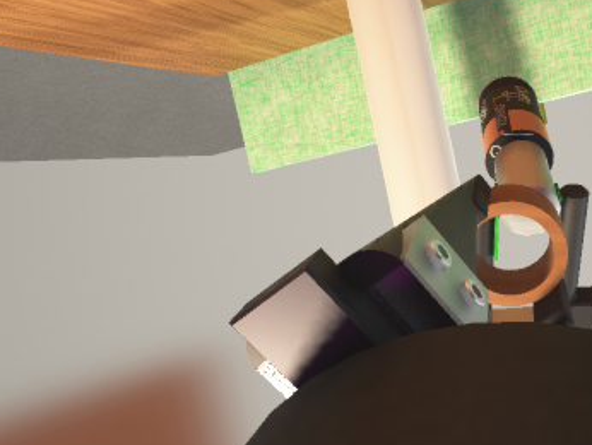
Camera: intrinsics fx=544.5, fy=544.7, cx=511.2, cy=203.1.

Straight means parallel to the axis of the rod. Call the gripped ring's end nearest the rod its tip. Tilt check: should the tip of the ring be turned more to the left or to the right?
left
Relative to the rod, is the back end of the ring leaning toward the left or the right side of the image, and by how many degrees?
Toward the left side, 3 degrees
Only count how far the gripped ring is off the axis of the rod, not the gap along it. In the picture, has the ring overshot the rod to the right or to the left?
It has overshot to the left.
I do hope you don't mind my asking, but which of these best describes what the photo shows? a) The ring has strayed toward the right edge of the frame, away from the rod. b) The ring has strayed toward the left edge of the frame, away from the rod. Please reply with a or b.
b
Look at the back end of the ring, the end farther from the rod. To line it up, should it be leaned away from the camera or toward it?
Away
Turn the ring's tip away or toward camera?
toward
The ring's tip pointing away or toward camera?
away
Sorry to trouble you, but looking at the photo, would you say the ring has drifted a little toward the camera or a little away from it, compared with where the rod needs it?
toward
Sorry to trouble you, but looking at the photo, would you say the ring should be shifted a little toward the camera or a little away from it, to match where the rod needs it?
away
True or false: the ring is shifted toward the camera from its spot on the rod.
True
